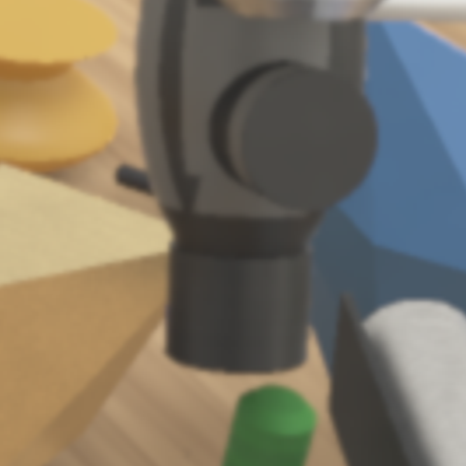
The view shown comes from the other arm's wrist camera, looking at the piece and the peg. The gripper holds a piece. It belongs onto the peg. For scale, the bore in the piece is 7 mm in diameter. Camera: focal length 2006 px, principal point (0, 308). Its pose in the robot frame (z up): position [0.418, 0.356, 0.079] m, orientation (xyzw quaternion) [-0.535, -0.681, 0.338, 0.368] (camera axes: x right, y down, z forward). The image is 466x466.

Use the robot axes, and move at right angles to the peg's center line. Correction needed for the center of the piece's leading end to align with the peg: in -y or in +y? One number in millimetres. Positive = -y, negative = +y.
-4.1

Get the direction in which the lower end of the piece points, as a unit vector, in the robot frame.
[0.29, 0.16, -0.94]

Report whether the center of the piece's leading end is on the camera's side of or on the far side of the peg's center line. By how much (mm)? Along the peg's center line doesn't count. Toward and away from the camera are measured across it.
camera's side, 1.0 mm

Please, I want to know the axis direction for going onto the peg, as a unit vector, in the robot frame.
[0.00, 0.00, -1.00]
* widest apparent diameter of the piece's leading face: 144 px
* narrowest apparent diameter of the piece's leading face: 33 px
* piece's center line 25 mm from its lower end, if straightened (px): (305, 60)
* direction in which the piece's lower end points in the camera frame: [-0.02, 0.98, 0.21]
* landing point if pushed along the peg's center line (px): (227, 392)

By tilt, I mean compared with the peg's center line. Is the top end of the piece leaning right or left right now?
Left

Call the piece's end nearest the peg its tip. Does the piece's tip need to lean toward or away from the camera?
It needs to lean away from the camera.

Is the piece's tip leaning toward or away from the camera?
It's leaning toward the camera.
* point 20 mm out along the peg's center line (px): (337, 169)
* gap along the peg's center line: 3.1 mm
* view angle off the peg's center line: 59.1°
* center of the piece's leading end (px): (235, 358)
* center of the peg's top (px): (280, 398)
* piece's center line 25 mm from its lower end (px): (250, 30)

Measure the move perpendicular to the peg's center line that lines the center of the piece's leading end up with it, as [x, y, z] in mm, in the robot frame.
[-0.7, 4.1, 0.0]
